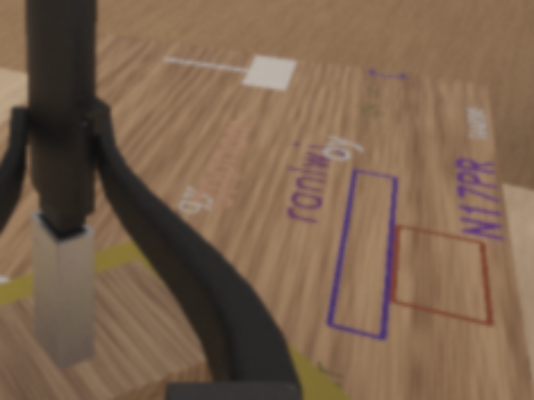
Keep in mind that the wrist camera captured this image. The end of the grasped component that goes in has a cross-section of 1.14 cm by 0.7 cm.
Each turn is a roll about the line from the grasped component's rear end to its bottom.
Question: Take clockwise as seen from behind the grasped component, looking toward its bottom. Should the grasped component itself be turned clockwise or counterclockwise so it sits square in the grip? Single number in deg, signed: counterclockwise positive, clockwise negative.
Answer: -26
